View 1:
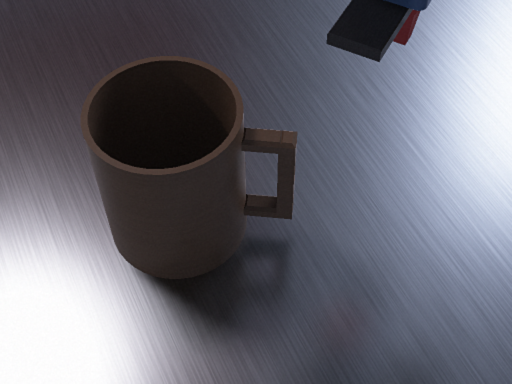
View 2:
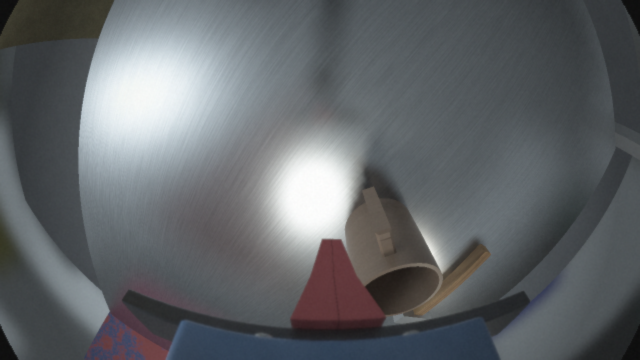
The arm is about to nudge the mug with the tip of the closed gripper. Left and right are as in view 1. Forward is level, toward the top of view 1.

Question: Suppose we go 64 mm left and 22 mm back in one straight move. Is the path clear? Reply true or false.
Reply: true
